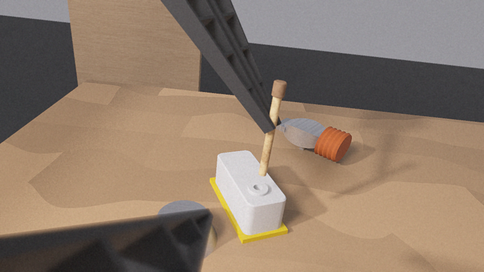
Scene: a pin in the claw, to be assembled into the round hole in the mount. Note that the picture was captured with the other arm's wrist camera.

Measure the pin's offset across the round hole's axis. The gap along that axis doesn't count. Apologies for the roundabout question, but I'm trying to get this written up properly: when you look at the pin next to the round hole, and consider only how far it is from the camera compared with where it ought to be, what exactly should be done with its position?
Move it farther from the camera
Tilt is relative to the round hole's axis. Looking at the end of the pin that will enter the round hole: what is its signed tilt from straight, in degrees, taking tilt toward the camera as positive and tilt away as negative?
4°
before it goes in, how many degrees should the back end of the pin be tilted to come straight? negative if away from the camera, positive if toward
+4°
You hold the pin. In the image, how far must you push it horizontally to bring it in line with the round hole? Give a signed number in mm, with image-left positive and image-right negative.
+1.3 mm
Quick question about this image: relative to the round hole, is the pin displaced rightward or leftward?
It's displaced rightward.
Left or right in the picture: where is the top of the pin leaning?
Right
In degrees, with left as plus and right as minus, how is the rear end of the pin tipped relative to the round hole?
-2°
